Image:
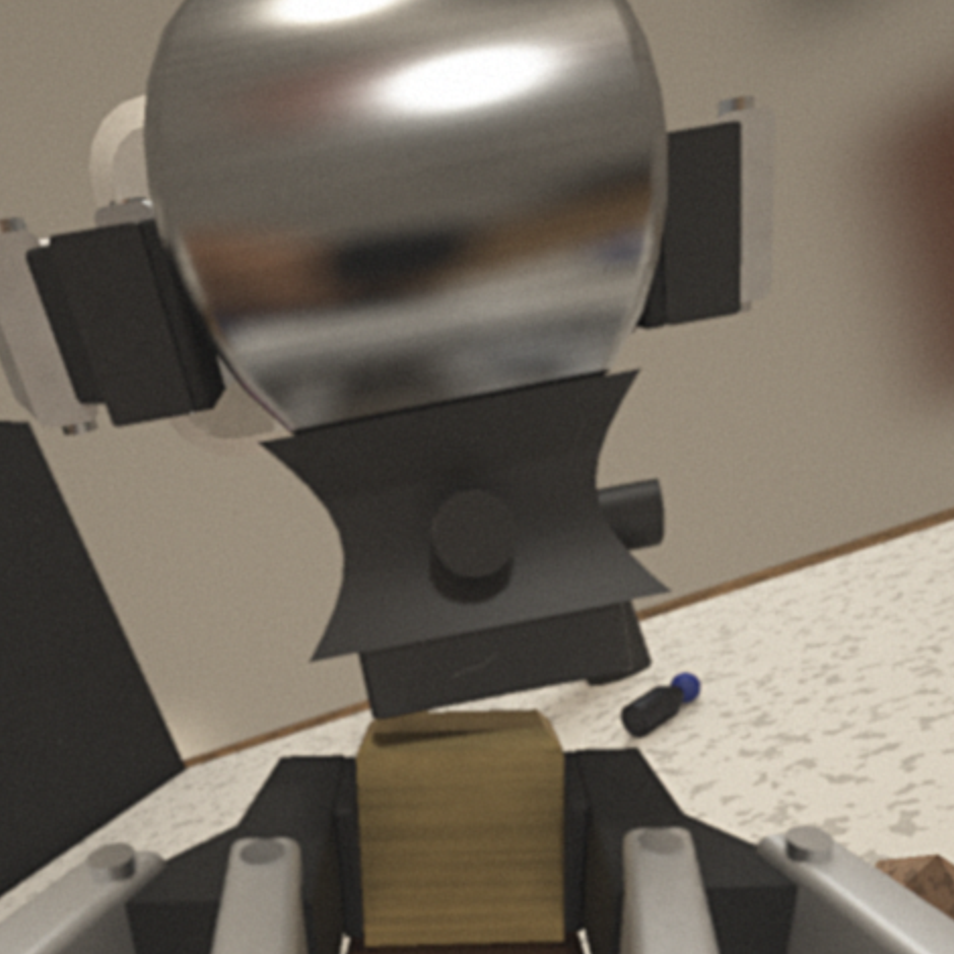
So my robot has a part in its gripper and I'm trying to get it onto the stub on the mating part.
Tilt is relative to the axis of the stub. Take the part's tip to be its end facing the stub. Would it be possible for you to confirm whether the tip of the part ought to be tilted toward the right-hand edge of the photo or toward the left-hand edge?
It ought to be tilted toward the left-hand edge.

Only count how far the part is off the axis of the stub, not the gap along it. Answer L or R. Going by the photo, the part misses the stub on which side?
R
